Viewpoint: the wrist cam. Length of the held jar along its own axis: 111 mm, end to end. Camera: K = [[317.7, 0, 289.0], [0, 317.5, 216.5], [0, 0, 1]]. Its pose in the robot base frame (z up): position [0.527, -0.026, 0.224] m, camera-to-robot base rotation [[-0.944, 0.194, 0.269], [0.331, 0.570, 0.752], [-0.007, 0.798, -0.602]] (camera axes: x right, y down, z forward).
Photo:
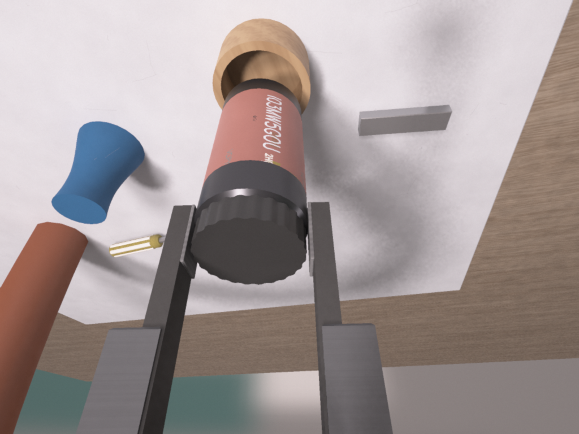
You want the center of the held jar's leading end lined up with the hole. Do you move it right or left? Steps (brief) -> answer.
Leading end at x=262, y=115, hole at x=261, y=91
Gap along the axis ≈ 14.4 mm
Pushed straight in, it lands at x=263, y=102
Its miss has a component of 3.1 px right
Scale that way ≈ 1.5 px/mm
Offset = 3.1 / 1.5 = 2.1 mm
Answer: left

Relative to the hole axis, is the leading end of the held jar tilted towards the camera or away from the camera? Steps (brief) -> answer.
If it were straight, the held jar would be seen about 36° from end-on
It's seen about 31° from end-on
Its back end leans 36 - 31 = 5° towards the camera, so its leading end points away from the camera
Answer: away

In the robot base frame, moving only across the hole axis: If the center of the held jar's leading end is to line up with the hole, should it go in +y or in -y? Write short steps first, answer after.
Move right ≈ -2.1 mm, along [-0.88, 0.47, 0.00]
Move away from the camera ≈ -8.0 mm, along [0.47, 0.88, 0.00]
y: -2.1 × 0.47 + -8.0 × 0.88 = -8.0 mm
Answer: -y

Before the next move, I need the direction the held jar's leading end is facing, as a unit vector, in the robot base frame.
[0.04, 0.08, -1.00]

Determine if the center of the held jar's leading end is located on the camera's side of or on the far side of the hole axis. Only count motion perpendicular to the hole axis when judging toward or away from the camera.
far side

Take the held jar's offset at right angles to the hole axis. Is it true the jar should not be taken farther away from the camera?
Yes

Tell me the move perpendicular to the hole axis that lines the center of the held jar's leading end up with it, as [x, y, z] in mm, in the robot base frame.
[-2.0, -8.0, 0.0]

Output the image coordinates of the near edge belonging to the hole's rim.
x=265, y=50

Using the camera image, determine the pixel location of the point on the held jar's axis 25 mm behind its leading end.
x=260, y=137

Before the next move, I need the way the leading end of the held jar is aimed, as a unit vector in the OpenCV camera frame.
[-0.01, -0.74, 0.67]

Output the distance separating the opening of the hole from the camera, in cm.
22.7 cm

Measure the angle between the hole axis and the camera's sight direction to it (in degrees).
32

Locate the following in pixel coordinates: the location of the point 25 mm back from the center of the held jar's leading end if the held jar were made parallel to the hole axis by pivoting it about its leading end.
x=260, y=140
